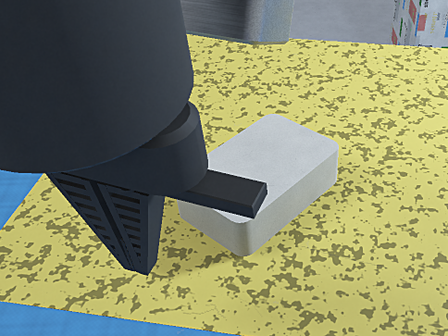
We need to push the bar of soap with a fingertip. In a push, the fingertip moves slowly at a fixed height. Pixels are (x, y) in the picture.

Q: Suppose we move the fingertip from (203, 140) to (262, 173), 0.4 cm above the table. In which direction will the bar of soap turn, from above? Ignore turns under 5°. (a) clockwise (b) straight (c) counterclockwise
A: a
